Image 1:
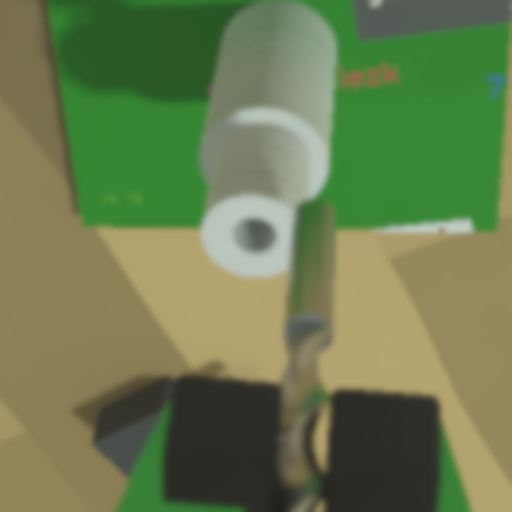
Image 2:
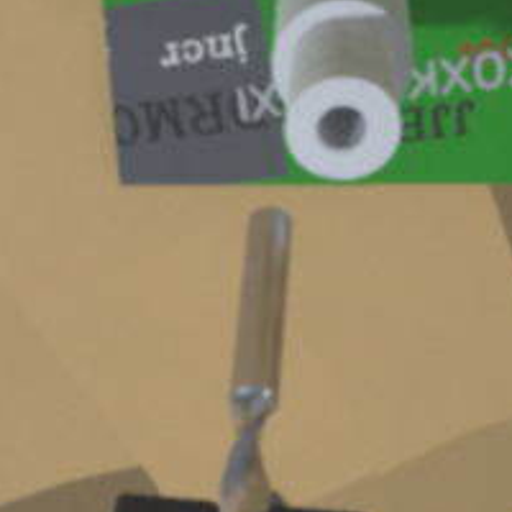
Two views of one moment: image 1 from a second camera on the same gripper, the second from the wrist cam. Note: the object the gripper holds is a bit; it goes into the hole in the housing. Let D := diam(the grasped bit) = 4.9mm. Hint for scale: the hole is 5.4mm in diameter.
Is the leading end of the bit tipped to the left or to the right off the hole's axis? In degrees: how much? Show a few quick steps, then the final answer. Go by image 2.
Leading end at (270, 220)
30 mm back along its center line: (250, 435)
If it were straight, that would be at (258, 394)
The difference has a component of 7.8 px to the left
At about 10.72 px/mm, that's 7.8 / 10.72 = 0.7 mm
Its rear end leans asin(0.7 / 30) = 1° that way, so its leading end points to the right
Answer: 1° right
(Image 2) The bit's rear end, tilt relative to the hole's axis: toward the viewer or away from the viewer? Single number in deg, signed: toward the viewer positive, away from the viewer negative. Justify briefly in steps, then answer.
If it were straight, the bit would be seen about 32° from end-on
It's seen about 43° from end-on
Its rear end leans 43 - 32 = 11° away from the viewer, so its leading end points toward the viewer
Answer: -11
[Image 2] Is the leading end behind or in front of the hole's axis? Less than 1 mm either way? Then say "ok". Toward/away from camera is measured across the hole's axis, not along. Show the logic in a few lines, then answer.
Image 2: leading end at (270, 220), hole at (342, 129)
Image 1: leading end at (314, 216), hole at (253, 237)
Let g be the gap along the axis, d the offset away from image 2's camera, and s the offset to the right in image 2
s ≈ -7.5 mm
In image 2 it looks 9.5 mm out along the axis: 0.47 g + 0.88 d + 0.05 s = 9.5
In image 1 it looks -3.3 mm out along the axis: 0.62 g - 0.78 d + 0.1 s = -3.3
Solving: g = 6.0 mm, d = 8.0 mm
Answer: Behind
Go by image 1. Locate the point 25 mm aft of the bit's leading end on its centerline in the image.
(308, 330)
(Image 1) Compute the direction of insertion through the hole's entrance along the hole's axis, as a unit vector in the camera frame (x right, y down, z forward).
[0.09, -0.61, 0.78]
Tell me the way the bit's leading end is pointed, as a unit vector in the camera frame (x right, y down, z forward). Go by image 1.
[0.07, -0.46, 0.89]
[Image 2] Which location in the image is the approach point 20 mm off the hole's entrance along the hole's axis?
(343, 228)
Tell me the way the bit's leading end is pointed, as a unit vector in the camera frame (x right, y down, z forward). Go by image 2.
[0.11, -0.75, 0.65]
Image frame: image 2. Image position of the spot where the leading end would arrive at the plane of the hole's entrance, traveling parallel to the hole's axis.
(272, 192)
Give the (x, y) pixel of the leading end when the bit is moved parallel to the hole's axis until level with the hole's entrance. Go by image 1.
(317, 184)
